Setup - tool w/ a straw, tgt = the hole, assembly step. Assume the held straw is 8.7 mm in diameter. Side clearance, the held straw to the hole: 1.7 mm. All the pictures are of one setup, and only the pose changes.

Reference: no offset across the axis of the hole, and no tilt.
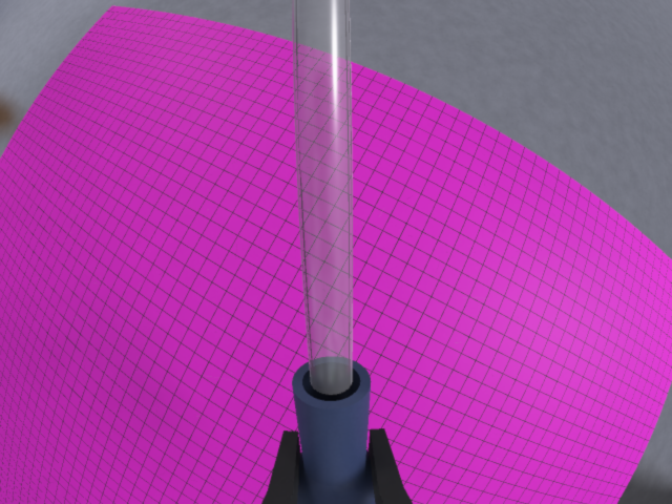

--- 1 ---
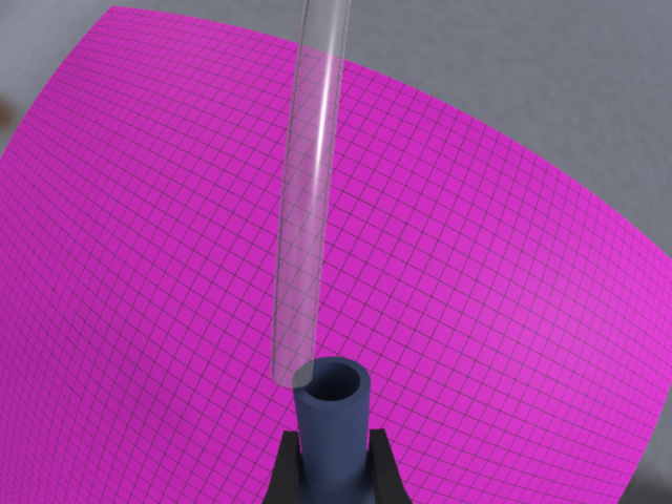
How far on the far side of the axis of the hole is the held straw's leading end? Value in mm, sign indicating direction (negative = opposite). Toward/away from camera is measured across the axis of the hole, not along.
1.1
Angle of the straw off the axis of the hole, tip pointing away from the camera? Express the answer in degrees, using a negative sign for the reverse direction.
-9.7
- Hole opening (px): [331, 380]

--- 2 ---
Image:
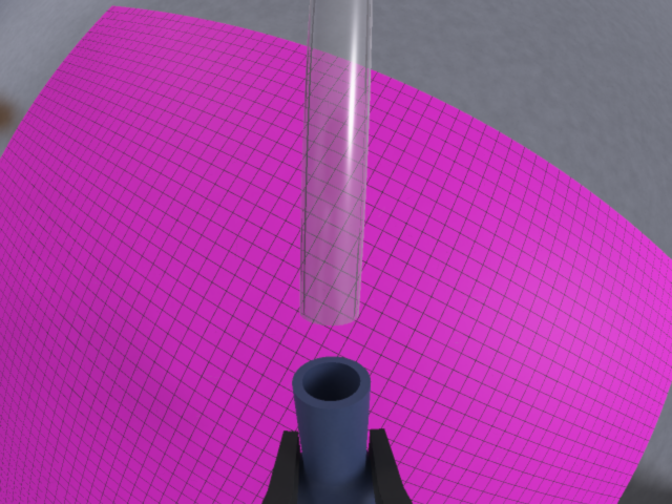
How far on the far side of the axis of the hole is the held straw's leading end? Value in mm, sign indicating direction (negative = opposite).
-9.9
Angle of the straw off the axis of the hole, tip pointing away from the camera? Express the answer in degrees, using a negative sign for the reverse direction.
-6.8
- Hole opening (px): [331, 380]

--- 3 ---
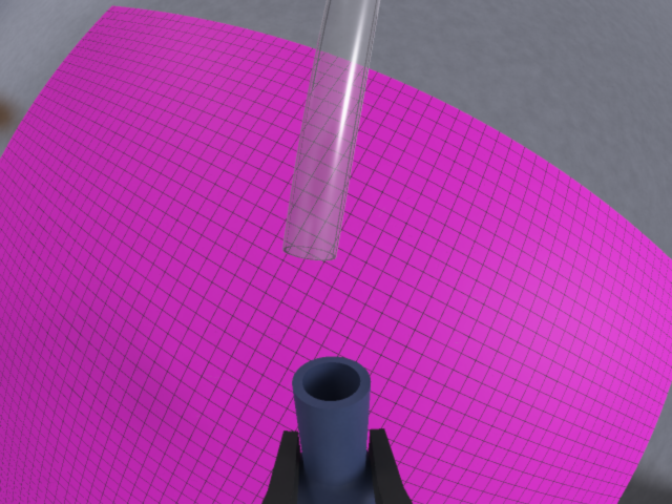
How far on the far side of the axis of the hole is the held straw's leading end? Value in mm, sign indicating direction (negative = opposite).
-2.4
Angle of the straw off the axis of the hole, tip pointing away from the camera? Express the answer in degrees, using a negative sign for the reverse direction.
-8.5
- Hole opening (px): [331, 380]

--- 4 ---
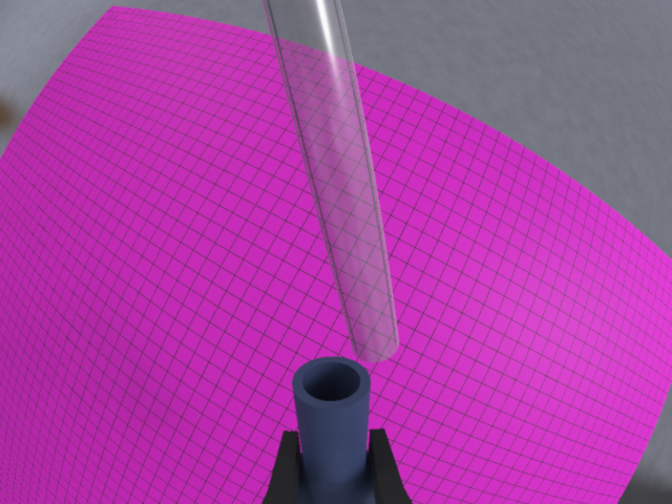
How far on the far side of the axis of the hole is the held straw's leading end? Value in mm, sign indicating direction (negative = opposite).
-2.0
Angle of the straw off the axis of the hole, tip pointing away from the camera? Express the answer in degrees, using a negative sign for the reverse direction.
11.5
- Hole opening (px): [331, 380]
